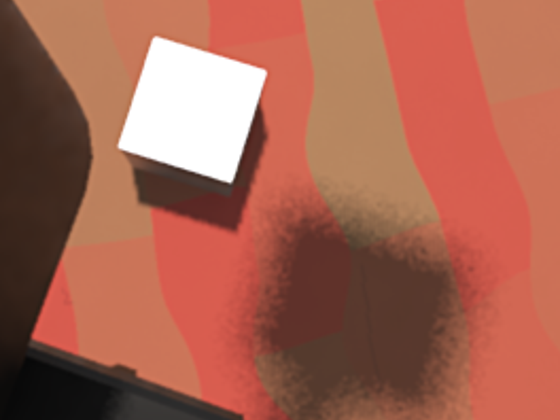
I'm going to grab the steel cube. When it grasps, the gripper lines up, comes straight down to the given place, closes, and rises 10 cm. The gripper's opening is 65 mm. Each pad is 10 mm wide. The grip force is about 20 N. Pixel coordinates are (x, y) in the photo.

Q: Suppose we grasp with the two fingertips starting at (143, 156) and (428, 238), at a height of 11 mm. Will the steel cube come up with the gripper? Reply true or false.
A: false
